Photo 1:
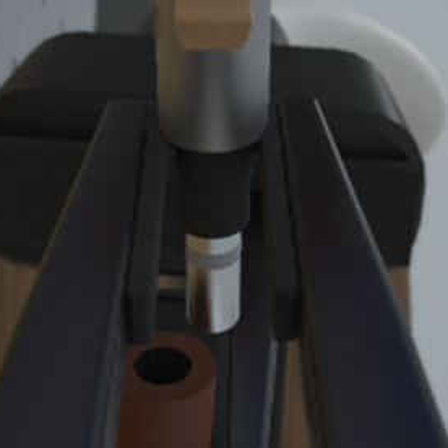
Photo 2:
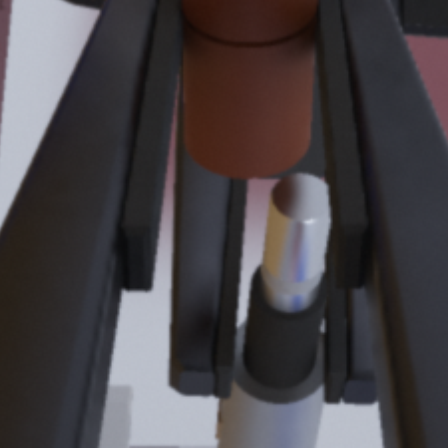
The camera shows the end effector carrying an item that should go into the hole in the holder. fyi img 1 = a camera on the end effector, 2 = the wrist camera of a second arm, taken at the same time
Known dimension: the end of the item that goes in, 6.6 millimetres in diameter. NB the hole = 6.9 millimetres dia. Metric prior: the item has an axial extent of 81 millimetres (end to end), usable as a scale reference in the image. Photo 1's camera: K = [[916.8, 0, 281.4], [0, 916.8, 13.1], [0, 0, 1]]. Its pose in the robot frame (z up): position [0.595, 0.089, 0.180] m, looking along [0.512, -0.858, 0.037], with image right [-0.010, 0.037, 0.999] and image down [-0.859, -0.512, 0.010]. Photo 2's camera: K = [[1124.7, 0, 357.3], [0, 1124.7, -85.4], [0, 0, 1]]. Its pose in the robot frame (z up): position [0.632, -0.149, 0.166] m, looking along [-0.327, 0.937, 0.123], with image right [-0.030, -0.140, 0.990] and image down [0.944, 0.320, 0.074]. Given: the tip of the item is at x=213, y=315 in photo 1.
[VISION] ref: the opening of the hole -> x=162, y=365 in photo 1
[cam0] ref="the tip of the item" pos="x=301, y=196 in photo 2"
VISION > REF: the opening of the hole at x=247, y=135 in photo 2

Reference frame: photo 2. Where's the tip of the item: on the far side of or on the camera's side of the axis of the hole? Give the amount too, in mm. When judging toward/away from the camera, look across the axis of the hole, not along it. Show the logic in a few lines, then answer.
Tip at x=301, y=196, hole at x=247, y=135
Gap along the axis ≈ 4.6 mm
Pushed straight in, it lands at x=303, y=162
Its miss has a component of 25.5 px towards the camera
Scale that way ≈ 6.44 px/mm
Offset = 25.5 / 6.44 = 4.0 mm
Answer: Camera's side, 4.0 mm
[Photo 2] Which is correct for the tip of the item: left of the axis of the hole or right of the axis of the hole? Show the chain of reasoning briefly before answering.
Tip at x=301, y=196, hole at x=247, y=135
Gap along the axis ≈ 4.6 mm
Pushed straight in, it lands at x=303, y=162
Its miss has a component of 56.8 px right
Scale that way ≈ 9.73 px/mm
Offset = 56.8 / 9.73 = 5.8 mm
Answer: Right
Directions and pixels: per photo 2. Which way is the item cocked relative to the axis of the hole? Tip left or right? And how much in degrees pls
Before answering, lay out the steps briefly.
Tip at x=301, y=196
30 mm back along its center line: x=277, y=366
If it were straight, that would be at x=292, y=391
The difference has a component of 15.2 px left
At about 8.52 px/mm, that's 15.2 / 8.52 = 1.8 mm
Its rear end leans asin(1.8 / 30) = 3° that way, so its tip points right
Answer: Right, 3°
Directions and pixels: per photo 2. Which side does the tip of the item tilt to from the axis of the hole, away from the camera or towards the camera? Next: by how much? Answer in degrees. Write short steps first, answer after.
Tip at x=301, y=196
30 mm back along its center line: x=277, y=366
If it were straight, that would be at x=292, y=391
The difference has a component of 23.7 px away from the camera
At about 7.17 px/mm, that's 23.7 / 7.17 = 3.3 mm
Its rear end leans asin(3.3 / 30) = 6° that way, so its tip points towards the camera
Answer: Towards, 6°
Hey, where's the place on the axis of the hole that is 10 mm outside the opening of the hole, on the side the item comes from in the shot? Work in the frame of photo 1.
x=166, y=294
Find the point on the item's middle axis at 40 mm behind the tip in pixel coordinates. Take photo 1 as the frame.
x=213, y=24
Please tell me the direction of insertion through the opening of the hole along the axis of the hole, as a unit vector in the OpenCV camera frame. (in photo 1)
[-0.08, 0.95, 0.29]
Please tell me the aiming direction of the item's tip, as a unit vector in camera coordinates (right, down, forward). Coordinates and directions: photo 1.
[-0.03, 0.92, 0.39]
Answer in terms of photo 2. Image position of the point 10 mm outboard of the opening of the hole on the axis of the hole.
x=246, y=208
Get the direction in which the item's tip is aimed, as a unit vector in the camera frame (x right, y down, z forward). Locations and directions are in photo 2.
[0.12, -0.81, -0.57]
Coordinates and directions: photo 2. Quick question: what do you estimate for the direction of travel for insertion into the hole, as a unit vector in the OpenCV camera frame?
[0.06, -0.88, -0.48]
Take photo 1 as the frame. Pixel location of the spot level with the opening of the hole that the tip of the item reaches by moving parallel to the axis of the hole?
x=210, y=346
